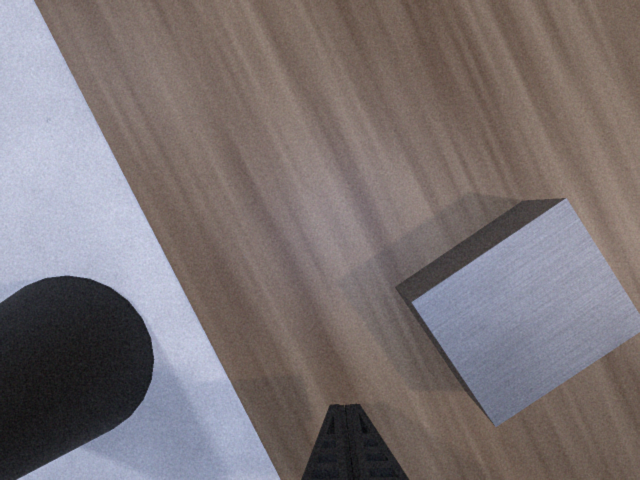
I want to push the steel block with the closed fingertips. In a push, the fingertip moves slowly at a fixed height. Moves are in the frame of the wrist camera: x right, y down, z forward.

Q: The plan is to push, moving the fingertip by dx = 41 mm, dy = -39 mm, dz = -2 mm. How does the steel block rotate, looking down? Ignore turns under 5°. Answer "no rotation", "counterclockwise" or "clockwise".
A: clockwise

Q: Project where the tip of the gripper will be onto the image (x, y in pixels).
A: [485, 292]

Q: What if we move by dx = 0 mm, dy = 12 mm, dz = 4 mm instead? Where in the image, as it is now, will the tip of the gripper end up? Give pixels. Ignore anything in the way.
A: [343, 459]

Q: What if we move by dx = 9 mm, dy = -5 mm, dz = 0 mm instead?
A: [376, 406]

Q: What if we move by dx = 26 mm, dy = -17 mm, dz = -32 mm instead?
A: [475, 413]

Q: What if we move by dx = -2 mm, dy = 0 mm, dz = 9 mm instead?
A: [336, 412]

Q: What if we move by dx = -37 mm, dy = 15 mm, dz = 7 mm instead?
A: [225, 461]

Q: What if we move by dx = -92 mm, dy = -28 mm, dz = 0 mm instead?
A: [30, 328]
